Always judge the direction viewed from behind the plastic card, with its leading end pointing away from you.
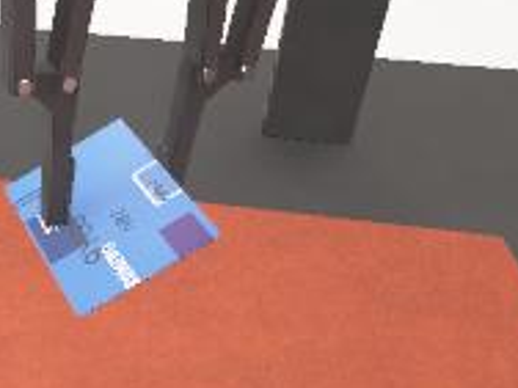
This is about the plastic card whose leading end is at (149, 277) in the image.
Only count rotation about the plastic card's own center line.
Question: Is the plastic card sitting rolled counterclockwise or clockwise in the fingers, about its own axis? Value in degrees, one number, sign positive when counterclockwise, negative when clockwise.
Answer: -30
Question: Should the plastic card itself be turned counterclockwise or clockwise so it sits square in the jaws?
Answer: Counterclockwise
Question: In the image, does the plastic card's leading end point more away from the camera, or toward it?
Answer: Toward
